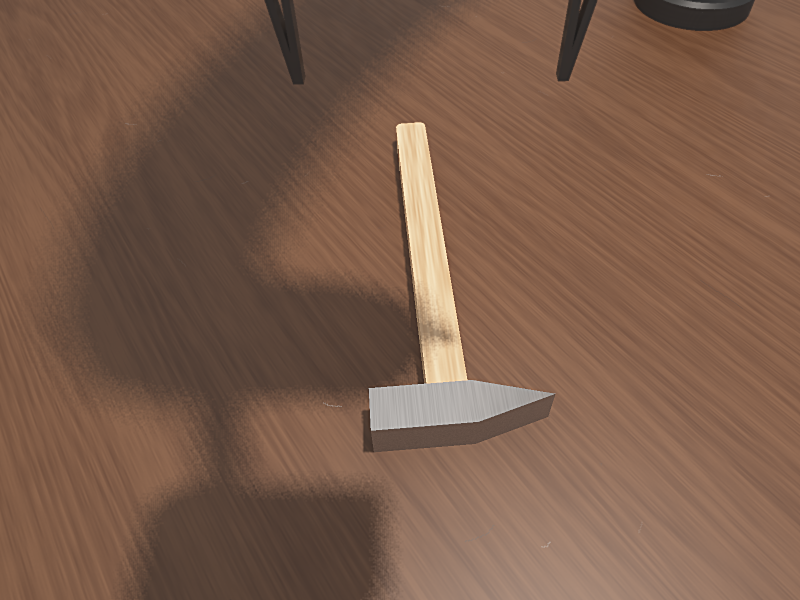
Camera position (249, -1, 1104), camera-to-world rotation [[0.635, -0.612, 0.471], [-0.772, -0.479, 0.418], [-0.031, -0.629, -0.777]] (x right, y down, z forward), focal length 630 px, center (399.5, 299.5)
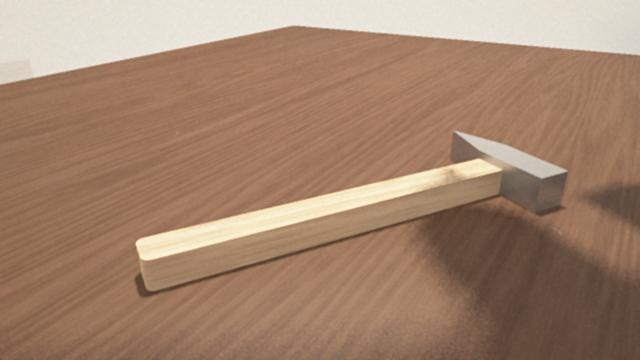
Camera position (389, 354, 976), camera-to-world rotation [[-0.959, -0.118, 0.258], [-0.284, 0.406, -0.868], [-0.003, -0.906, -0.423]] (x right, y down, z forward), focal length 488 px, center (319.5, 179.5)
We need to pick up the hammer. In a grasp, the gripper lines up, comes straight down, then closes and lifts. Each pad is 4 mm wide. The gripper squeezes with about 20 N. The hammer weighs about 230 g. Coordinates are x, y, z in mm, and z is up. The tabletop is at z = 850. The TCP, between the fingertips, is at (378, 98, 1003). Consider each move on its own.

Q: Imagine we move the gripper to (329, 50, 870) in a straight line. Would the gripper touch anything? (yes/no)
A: no

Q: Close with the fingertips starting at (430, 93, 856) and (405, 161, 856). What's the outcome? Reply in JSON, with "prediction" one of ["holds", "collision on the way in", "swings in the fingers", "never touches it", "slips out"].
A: {"prediction": "swings in the fingers"}

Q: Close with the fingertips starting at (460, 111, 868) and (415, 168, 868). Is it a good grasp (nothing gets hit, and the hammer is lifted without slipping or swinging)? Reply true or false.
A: false

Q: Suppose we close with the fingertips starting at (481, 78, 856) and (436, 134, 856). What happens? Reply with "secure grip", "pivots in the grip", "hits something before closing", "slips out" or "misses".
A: hits something before closing

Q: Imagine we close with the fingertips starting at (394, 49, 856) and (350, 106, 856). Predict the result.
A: It's held firmly, and lifts cleanly.

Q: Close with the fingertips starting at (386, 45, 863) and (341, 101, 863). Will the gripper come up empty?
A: Yes.

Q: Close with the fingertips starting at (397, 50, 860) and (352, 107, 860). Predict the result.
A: It's held firmly, and lifts cleanly.

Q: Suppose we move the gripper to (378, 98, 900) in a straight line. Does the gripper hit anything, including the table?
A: No

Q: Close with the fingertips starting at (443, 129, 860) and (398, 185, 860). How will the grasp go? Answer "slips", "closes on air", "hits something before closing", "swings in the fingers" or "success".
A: swings in the fingers

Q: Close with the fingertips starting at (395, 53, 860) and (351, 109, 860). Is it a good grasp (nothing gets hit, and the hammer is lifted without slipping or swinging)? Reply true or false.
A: true

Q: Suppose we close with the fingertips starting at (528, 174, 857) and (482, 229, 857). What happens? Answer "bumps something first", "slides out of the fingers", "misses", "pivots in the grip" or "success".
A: pivots in the grip

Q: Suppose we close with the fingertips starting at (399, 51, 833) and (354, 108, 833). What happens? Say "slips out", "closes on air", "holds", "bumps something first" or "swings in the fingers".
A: bumps something first
